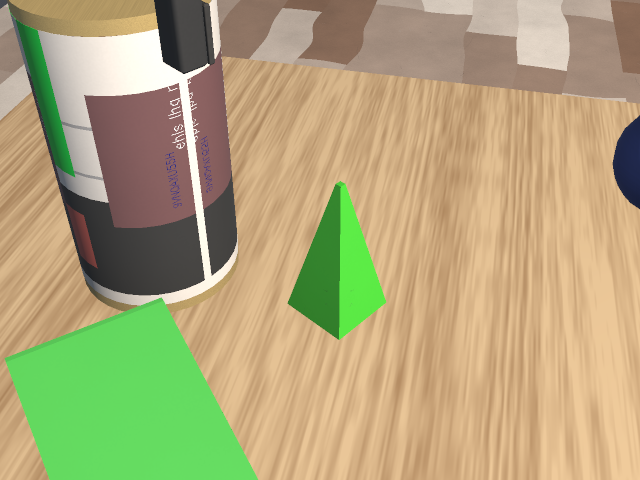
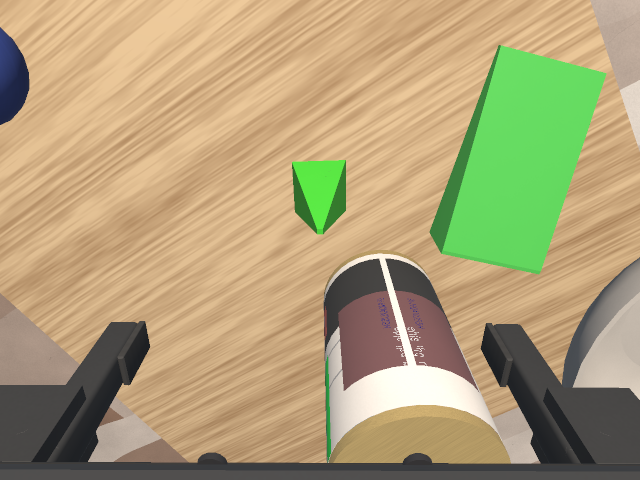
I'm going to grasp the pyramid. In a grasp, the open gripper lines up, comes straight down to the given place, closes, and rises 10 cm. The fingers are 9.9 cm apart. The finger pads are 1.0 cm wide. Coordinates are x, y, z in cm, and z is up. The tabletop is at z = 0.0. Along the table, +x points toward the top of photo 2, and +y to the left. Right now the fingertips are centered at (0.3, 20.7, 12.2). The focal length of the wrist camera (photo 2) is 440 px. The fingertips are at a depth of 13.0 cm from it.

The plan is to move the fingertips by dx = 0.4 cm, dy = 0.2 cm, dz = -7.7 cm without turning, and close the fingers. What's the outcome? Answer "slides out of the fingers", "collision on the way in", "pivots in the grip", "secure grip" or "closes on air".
secure grip

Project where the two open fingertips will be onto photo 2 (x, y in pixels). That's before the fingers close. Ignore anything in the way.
(201, 219) and (421, 220)

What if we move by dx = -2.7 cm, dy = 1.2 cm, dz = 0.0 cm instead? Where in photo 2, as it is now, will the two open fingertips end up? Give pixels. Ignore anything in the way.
(126, 403) and (433, 404)

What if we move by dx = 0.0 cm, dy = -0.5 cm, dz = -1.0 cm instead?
(176, 313) and (488, 315)

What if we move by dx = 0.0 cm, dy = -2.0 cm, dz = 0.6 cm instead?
(210, 346) and (558, 348)

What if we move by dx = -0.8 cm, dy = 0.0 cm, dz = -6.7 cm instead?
(204, 253) and (428, 254)

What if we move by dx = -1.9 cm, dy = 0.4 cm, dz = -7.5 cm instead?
(202, 268) and (414, 269)

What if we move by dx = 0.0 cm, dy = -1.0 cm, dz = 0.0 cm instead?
(183, 333) and (517, 335)

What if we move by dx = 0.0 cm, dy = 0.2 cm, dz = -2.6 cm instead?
(168, 287) and (451, 288)
